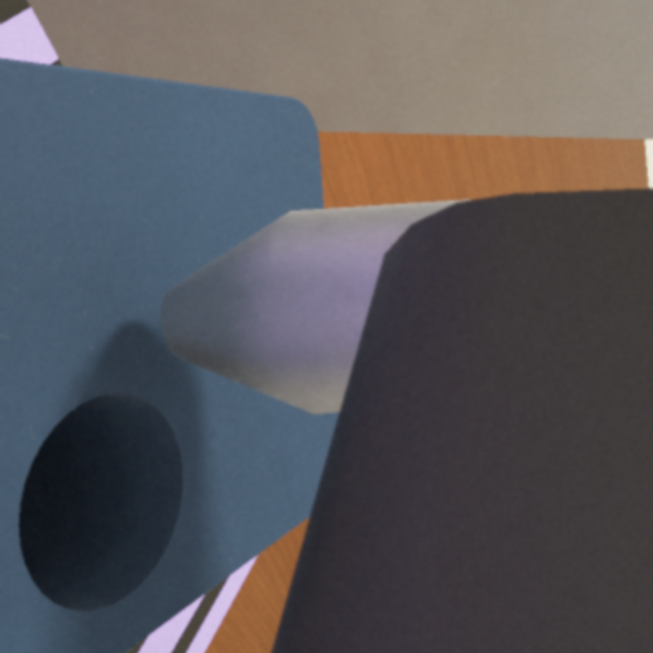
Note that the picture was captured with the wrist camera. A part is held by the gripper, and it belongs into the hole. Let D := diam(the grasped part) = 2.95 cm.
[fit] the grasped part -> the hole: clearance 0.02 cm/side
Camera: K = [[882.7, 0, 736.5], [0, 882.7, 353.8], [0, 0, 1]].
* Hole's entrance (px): [110, 500]
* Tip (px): [179, 323]
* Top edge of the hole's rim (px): [121, 393]
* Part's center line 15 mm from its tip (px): [290, 314]
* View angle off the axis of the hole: 52.7°
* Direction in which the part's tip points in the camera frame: [-0.99, 0.09, -0.13]
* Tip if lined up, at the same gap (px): [157, 502]
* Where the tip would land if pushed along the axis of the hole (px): [133, 321]

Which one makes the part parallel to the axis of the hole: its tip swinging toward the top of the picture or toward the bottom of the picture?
Up

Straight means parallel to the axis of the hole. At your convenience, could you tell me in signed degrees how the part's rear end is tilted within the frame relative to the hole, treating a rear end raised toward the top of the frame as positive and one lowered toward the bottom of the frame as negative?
+8.0°

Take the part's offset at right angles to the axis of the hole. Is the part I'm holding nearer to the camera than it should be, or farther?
It's farther than it should be.

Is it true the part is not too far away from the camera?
No

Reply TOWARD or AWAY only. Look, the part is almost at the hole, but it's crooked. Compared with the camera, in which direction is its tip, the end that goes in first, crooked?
TOWARD
